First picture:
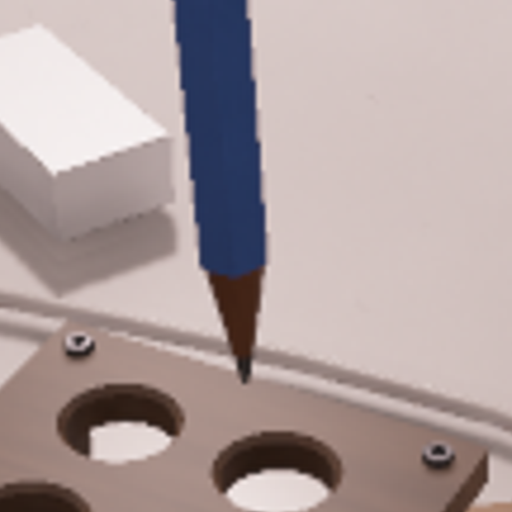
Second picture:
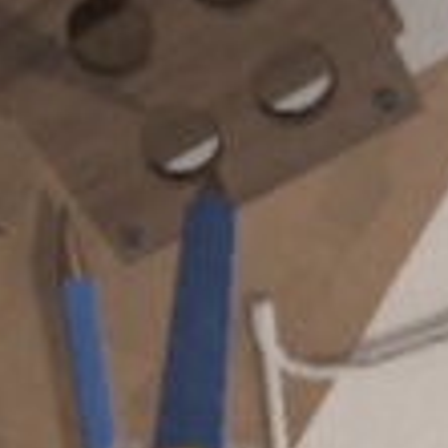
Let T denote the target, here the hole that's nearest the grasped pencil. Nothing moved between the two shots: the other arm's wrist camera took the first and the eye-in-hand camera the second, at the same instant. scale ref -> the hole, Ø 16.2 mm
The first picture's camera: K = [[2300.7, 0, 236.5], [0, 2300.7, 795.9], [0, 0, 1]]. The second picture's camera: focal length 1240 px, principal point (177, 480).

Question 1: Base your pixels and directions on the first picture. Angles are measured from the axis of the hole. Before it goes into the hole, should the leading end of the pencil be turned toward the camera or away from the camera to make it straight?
toward

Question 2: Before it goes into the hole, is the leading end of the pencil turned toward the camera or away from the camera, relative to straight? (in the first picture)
away

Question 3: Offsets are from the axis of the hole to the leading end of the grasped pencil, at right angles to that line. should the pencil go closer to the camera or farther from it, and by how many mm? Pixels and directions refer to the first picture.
closer to the camera, 6.6 mm

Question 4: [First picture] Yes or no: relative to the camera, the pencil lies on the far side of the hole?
Yes

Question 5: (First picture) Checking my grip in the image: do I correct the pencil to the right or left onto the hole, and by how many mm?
Right, 4.1 mm

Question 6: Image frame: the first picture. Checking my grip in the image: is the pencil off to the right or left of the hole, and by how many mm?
Left, 4.1 mm

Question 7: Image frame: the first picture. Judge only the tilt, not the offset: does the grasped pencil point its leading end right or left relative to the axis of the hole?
right
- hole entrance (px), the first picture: (277, 471)
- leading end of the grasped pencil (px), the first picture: (245, 382)
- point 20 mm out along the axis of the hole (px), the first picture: (275, 352)
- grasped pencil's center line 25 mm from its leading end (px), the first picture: (231, 231)
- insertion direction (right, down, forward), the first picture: [0.02, 0.69, 0.72]
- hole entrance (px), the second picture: (177, 146)
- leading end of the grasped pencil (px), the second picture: (215, 169)
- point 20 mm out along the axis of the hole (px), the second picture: (172, 194)
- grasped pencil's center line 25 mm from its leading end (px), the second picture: (210, 225)
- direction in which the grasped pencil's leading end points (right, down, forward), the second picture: [0.06, -0.59, 0.80]
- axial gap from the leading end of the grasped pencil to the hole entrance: 10.5 mm
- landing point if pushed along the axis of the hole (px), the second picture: (216, 145)
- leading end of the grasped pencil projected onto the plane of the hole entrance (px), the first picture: (247, 442)

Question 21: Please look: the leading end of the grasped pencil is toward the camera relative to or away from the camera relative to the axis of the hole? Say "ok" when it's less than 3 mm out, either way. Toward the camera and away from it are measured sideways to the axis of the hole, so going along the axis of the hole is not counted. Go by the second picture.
ok

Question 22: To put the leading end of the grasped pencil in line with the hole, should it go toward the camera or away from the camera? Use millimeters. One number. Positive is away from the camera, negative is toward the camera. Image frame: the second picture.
0.8
